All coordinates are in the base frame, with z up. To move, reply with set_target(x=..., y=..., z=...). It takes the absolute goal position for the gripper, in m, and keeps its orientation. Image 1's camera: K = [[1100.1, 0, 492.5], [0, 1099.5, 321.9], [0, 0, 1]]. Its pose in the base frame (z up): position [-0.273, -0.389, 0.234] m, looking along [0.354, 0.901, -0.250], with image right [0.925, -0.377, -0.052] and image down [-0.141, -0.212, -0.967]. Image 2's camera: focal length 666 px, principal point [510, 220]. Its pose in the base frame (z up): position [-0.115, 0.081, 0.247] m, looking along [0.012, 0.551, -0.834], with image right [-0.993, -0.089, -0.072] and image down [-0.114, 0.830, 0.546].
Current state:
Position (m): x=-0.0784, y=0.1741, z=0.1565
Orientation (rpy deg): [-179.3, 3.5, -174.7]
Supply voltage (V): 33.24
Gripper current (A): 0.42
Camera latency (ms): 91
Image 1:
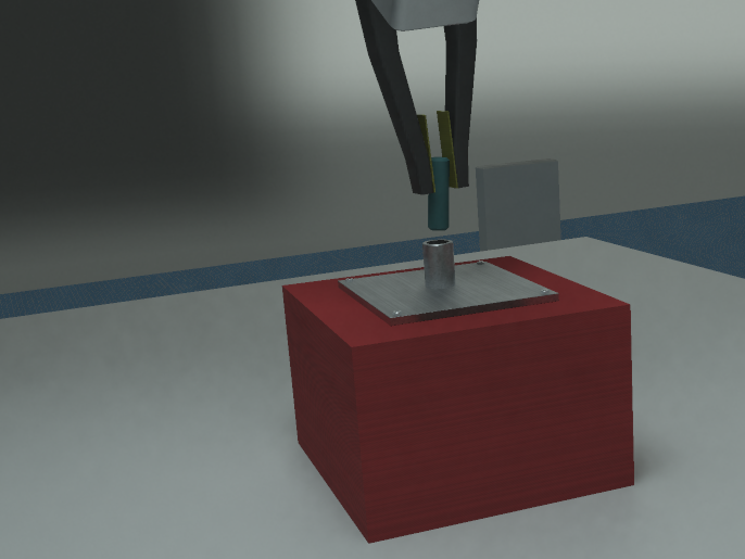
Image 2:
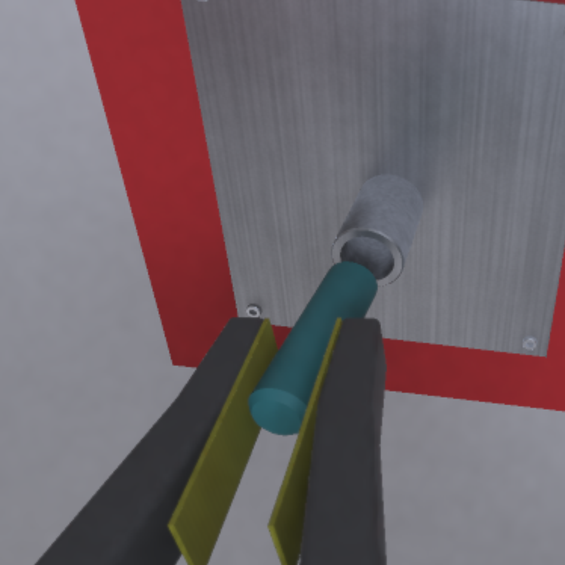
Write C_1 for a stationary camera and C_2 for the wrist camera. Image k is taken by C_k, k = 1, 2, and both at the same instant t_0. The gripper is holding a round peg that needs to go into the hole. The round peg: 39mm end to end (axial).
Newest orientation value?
[-179.3, 3.5, -174.7]
